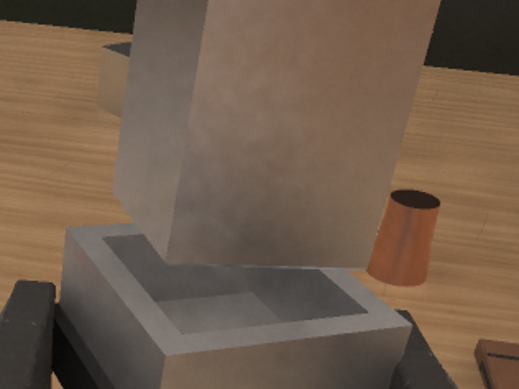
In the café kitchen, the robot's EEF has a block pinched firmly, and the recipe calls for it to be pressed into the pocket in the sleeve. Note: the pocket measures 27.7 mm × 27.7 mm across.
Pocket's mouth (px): [229, 273]
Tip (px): [230, 230]
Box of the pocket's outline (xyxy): [101, 224, 369, 334]
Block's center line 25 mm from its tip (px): [269, 32]
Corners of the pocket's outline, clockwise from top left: [101, 237], [266, 224], [369, 312], [181, 334]
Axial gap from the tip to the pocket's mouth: 8 mm
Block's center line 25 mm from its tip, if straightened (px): [268, 36]
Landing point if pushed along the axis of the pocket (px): [221, 281]
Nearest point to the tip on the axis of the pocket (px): [239, 223]
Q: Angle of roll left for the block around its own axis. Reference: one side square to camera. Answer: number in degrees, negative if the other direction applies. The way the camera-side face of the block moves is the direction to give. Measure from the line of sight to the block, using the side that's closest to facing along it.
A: -24
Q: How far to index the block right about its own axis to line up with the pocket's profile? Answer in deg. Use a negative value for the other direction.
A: +9
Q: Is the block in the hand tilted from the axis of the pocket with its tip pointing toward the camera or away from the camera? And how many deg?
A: Toward, 6 degrees
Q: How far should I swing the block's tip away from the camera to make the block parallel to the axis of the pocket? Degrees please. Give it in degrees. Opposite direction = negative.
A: +6
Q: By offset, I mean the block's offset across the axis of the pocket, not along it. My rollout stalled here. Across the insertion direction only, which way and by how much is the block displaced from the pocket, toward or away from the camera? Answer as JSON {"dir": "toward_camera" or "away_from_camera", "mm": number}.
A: {"dir": "toward_camera", "mm": 3}
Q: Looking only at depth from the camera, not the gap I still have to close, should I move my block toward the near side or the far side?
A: Toward the far side.
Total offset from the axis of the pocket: 3 mm
